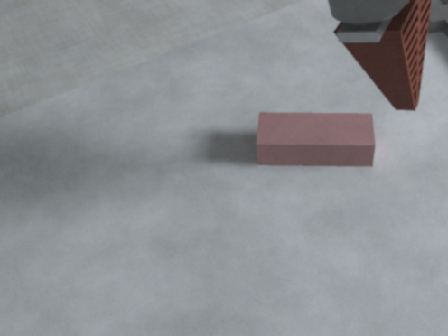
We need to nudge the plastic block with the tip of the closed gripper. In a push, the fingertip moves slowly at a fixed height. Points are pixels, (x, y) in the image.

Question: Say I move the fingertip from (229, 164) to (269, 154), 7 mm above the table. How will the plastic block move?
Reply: It slides along with almost no turn.
